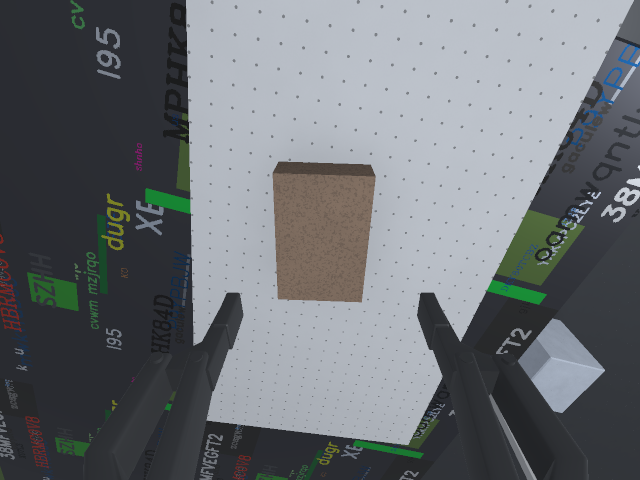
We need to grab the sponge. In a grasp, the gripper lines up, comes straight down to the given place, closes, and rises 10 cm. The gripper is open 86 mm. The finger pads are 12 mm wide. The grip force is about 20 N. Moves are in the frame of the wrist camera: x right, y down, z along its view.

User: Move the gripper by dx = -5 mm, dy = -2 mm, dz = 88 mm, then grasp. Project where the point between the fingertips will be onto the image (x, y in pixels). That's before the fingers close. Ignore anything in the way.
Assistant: (319, 278)

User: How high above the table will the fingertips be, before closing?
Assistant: 5 mm

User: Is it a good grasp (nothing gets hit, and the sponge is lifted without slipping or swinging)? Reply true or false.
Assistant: true
